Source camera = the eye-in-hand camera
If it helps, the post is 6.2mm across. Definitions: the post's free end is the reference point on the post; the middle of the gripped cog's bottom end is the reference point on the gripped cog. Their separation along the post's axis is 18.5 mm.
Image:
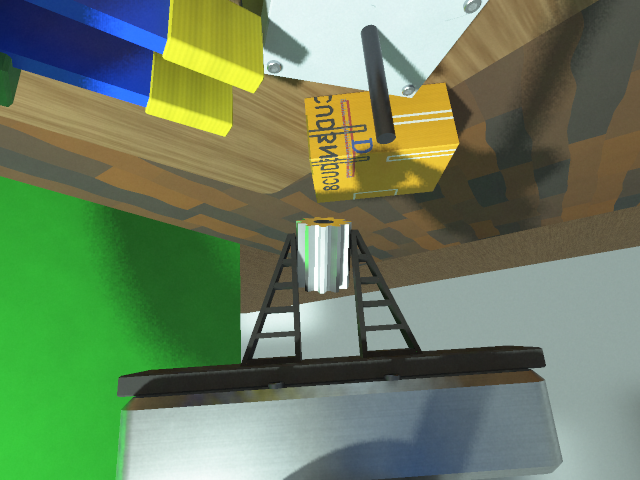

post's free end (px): x=386, y=138
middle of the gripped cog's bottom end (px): x=323, y=221
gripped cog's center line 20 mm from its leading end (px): x=322, y=274
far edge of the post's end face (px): x=385, y=144
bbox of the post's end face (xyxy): [376, 132, 395, 144]
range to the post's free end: 11.8 cm
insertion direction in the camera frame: [-0.08, -0.95, 0.30]
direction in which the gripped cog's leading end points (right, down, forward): [0.02, -0.97, -0.23]
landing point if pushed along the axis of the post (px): x=319, y=176
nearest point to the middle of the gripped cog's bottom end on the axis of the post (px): x=394, y=190
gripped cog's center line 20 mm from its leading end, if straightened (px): x=328, y=275
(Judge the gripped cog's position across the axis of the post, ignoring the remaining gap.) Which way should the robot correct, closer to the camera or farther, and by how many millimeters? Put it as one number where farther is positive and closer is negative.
-18.6 mm
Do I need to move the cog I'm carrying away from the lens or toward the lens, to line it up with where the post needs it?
I need to move it toward the lens.
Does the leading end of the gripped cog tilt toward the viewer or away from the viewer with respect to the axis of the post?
toward
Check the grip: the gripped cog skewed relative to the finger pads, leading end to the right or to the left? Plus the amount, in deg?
right, 4 degrees
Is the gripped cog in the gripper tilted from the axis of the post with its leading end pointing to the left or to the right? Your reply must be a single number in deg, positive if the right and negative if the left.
9
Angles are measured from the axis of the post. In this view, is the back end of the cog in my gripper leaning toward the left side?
Yes
